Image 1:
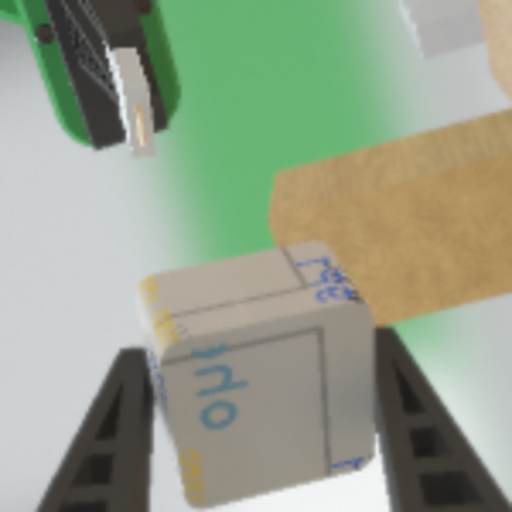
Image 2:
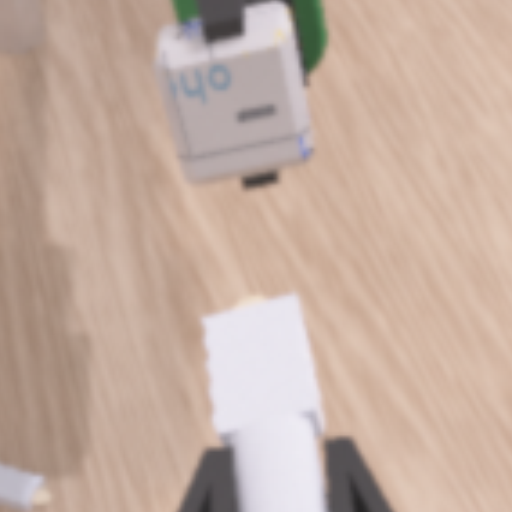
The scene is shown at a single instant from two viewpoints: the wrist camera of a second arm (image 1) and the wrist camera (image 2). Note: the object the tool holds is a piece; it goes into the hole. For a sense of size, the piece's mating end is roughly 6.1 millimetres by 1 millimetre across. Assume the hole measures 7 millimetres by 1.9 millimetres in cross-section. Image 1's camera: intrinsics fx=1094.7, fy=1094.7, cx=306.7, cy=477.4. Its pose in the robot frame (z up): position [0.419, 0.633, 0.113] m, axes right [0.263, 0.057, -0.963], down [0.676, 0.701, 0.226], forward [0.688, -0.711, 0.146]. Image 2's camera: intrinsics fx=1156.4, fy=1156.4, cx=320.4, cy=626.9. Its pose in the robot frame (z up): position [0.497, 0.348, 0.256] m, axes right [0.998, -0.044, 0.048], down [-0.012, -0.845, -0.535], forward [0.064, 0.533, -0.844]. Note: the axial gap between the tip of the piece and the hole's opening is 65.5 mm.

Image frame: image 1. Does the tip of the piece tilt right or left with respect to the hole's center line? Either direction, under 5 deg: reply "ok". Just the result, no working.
ok
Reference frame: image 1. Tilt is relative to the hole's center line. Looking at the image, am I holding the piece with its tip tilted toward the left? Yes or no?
Yes
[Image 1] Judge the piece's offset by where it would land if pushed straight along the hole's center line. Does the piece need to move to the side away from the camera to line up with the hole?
Yes
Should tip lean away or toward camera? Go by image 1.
away
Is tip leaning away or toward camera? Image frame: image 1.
toward
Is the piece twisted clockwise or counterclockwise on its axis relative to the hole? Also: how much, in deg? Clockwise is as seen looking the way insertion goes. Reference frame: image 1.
counterclockwise, 2 deg
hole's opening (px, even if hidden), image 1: (246, 356)
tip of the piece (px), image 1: (143, 133)
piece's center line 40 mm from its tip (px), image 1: (122, 60)
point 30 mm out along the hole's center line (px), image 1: (192, 242)
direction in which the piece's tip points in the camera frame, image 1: [0.21, 0.60, -0.77]
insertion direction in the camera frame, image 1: [0.30, 0.62, -0.72]
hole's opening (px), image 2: (255, 113)
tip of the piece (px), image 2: (249, 298)
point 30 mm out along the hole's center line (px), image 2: (258, 184)
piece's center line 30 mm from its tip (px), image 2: (272, 442)
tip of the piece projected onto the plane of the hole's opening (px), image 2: (246, 115)
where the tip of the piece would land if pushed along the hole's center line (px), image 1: (244, 345)
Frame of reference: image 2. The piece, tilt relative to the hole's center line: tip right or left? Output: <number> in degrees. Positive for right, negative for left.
-4
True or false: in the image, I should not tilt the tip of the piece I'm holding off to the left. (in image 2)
True
